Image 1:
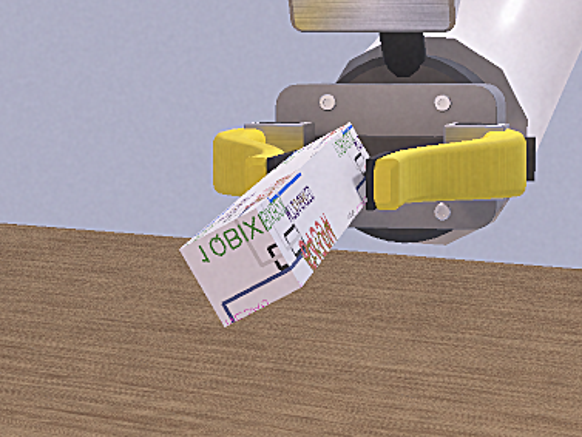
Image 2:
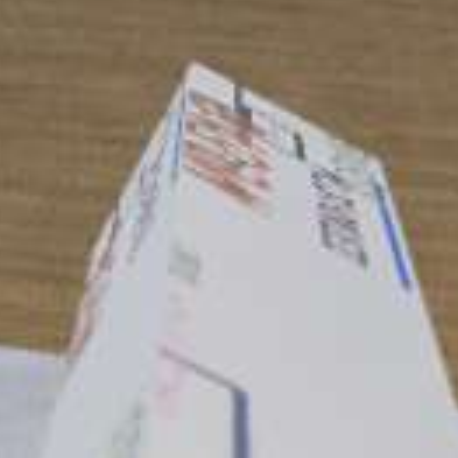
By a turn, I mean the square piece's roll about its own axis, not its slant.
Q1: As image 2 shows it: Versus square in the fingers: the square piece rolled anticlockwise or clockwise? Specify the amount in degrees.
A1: Clockwise, 28°
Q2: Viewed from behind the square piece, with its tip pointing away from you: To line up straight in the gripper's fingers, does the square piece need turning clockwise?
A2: No
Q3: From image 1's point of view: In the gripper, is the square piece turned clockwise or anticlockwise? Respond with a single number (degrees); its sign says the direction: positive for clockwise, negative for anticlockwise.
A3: -28
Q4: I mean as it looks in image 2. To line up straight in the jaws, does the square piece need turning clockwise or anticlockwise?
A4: Anticlockwise
